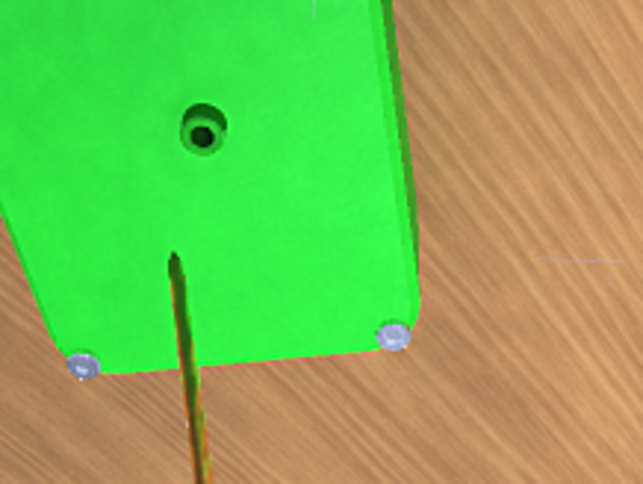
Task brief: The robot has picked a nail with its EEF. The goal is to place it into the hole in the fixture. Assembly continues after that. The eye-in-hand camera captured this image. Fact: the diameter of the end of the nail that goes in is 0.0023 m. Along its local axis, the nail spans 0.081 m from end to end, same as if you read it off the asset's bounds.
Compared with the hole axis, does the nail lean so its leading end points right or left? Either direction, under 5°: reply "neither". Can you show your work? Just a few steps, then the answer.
Leading end at (173, 251)
30 mm back along its center line: (192, 392)
If it were straight, that would be at (143, 395)
The difference has a component of 47.3 px right
At about 8.26 px/mm, that's 47.3 / 8.26 = 5.7 mm
Its rear end leans asin(5.7 / 30) = 11° that way, so its leading end points left
Final answer: Left
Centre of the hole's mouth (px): (201, 137)
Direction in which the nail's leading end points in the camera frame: [-0.20, -0.69, 0.70]
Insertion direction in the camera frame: [0.00, -0.70, 0.71]
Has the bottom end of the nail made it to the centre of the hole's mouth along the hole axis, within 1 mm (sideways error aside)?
No
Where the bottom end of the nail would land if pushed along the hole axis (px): (198, 132)
